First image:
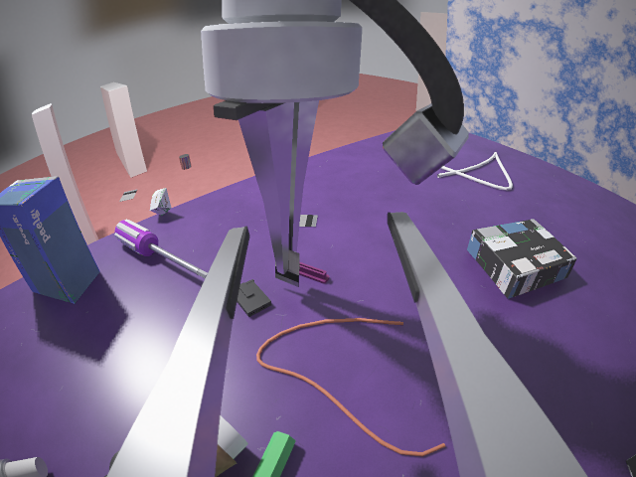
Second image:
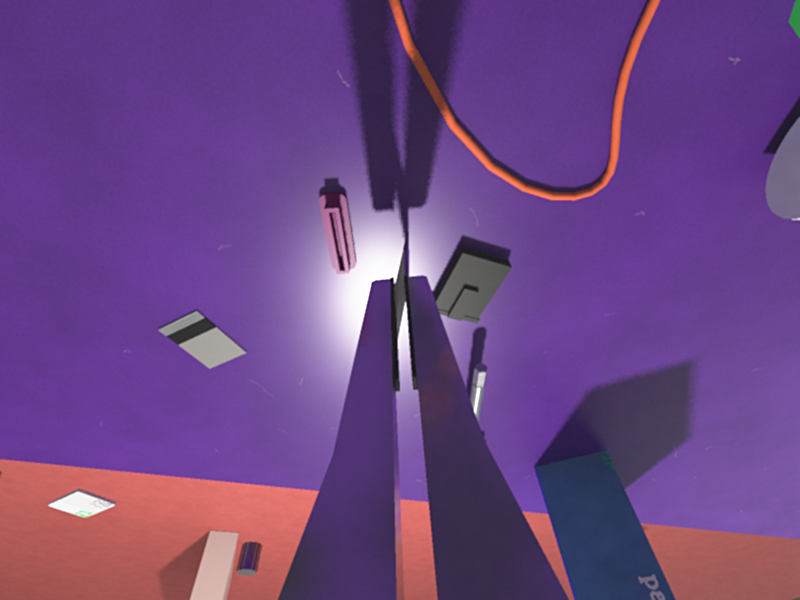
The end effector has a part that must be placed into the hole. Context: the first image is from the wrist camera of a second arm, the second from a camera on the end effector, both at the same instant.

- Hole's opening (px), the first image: (311, 268)
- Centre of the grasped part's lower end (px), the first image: (286, 282)
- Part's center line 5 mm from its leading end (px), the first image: (286, 276)
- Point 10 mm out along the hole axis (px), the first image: (310, 257)
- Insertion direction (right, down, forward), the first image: [0.03, 0.81, 0.59]
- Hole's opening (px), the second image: (337, 243)
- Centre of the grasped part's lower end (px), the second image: (408, 258)
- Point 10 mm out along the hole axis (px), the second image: (334, 261)
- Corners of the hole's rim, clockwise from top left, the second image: (329, 213), (334, 213), (344, 270), (340, 270)
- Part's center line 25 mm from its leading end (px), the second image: (397, 310)
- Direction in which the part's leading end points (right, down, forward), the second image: [0.14, -0.66, 0.74]
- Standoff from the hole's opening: 0.07 cm
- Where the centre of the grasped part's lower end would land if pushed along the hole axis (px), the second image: (408, 257)
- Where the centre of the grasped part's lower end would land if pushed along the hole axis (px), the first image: (287, 283)
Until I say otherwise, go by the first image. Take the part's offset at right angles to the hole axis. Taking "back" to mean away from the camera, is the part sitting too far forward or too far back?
too far forward
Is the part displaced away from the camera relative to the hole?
No
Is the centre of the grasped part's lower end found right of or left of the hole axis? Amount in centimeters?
Left, 1.88 cm
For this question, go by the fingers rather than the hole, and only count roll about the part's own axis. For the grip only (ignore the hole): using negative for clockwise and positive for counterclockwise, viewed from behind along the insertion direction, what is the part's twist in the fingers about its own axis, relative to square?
-4°
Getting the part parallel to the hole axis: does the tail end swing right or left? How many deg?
Left, 6°
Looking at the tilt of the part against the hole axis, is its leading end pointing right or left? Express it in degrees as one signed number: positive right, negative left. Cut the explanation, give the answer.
-6
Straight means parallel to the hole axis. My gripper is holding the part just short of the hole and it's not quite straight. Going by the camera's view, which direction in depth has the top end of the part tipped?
Away from the camera
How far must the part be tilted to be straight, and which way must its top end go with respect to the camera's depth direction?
9 degrees, top end toward the camera
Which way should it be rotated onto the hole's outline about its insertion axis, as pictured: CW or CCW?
CCW
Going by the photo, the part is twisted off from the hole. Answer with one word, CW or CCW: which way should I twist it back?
CCW
